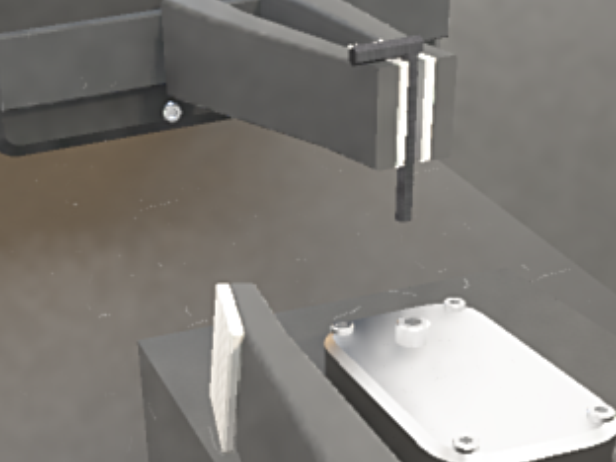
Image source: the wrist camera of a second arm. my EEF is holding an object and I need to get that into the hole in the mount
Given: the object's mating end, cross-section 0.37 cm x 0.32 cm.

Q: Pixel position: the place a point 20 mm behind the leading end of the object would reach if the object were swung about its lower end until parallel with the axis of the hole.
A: (407, 121)

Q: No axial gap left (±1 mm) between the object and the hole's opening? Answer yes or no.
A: No

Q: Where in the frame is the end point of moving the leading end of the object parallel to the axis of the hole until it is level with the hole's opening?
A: (399, 318)

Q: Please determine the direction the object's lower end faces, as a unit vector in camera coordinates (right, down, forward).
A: [0.09, 0.87, 0.49]

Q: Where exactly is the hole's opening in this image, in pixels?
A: (412, 321)

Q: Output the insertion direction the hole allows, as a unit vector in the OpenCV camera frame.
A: [0.09, 0.87, 0.49]

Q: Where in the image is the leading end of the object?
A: (403, 219)

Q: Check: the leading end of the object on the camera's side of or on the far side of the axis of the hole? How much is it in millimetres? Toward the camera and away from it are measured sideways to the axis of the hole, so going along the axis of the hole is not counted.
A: 2 mm to the far side

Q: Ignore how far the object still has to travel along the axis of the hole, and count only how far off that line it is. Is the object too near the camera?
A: No

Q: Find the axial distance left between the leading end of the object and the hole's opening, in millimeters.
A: 22

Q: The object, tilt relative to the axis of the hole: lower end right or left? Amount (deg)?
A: 0.0 degrees

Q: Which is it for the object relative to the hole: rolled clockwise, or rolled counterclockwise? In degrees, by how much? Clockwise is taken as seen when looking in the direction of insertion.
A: Hard to tell from this view: probably between 30.0 degrees clockwise and 18.0 degrees counterclockwise. A closer look or another angle would help.

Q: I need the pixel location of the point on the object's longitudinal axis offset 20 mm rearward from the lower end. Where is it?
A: (407, 121)

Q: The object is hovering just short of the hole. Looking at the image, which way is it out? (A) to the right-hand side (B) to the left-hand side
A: B

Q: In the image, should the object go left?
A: No
